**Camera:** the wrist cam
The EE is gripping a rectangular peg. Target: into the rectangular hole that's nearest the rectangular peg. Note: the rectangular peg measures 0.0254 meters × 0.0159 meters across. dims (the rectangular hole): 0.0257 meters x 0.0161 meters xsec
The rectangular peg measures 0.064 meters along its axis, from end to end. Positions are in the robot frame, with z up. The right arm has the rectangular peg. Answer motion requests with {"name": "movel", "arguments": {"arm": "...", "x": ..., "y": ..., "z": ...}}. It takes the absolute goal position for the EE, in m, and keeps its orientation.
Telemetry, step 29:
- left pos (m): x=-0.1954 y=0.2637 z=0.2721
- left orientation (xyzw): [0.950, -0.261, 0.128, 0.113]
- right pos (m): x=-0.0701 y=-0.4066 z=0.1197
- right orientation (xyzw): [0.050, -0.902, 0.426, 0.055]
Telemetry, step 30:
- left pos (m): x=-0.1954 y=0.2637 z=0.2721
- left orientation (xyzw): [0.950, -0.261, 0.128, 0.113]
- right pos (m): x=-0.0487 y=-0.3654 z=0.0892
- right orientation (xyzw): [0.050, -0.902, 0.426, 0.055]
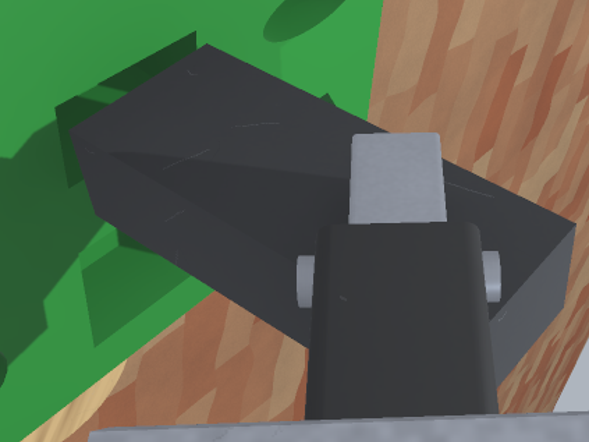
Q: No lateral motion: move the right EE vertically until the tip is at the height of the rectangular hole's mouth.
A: {"name": "movel", "arguments": {"arm": "right", "x": -0.0487, "y": -0.3654, "z": 0.0838}}
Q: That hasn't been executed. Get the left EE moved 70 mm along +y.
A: {"name": "movel", "arguments": {"arm": "left", "x": -0.1954, "y": 0.3337, "z": 0.2721}}
